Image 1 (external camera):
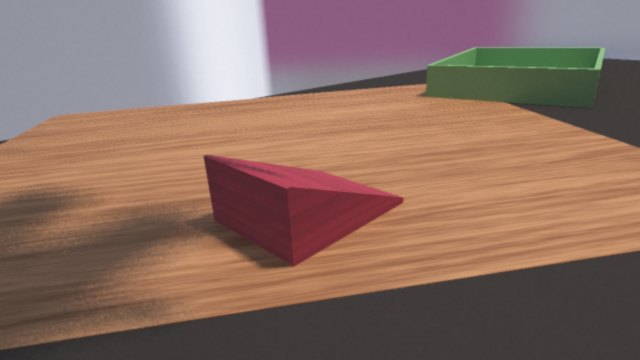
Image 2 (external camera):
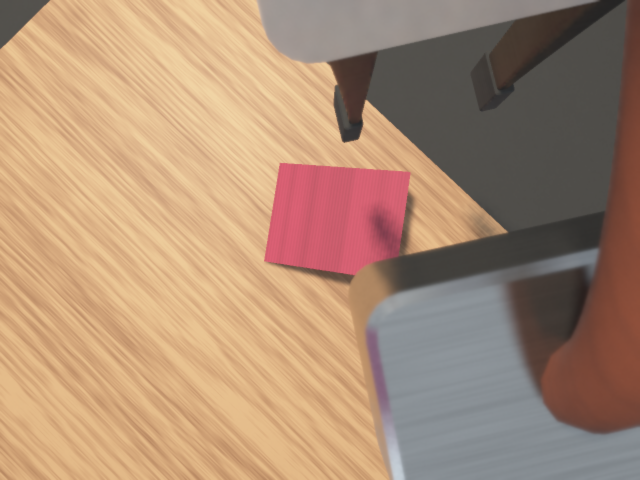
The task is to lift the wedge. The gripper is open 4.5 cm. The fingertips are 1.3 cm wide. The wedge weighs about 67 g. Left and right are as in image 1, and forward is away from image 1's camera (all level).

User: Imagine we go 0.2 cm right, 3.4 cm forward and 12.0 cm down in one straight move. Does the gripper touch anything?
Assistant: Yes
